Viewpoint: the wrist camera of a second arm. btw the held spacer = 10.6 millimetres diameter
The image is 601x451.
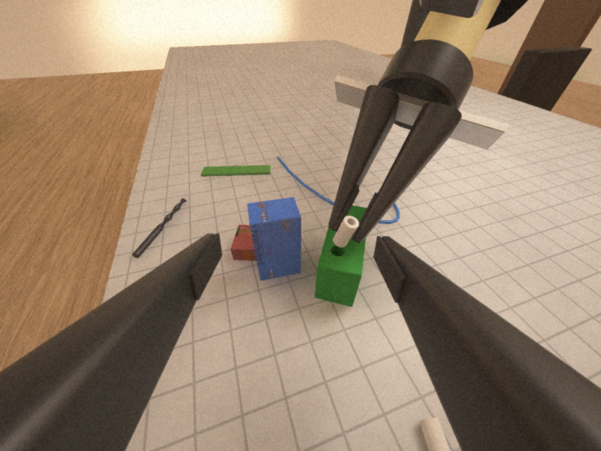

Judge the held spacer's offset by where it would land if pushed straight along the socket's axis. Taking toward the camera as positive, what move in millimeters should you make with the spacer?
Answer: 1.8 mm

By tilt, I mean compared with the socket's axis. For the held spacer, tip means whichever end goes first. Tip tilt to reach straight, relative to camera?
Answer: 5.9° toward the camera.

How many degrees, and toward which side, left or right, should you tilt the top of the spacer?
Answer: 12.9 degrees, left
